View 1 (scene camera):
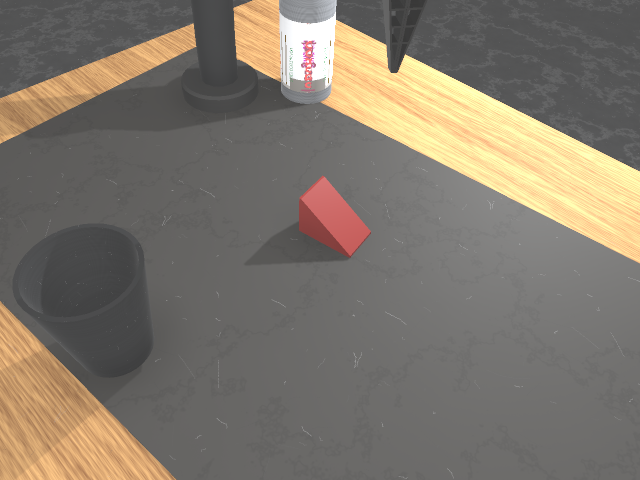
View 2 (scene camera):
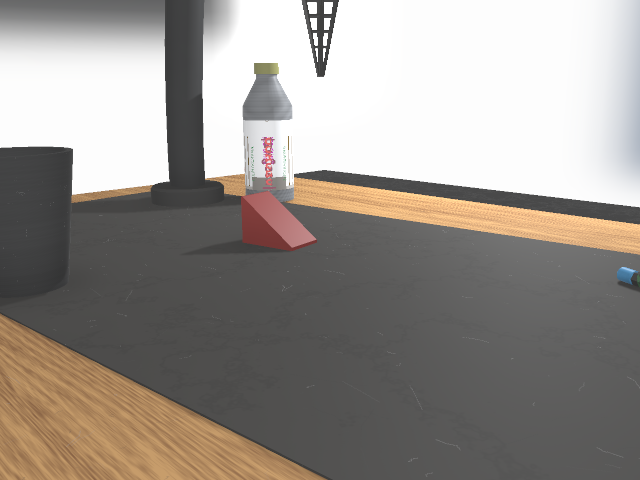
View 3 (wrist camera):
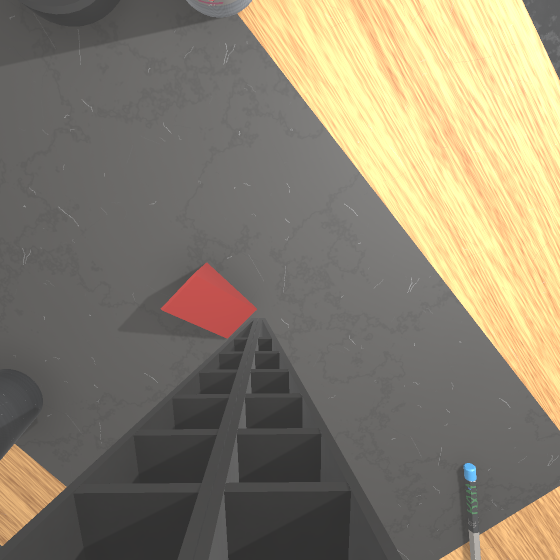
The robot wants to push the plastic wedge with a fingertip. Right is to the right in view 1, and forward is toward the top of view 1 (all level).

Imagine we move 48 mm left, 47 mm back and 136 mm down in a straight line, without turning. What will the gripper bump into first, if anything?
The plastic wedge
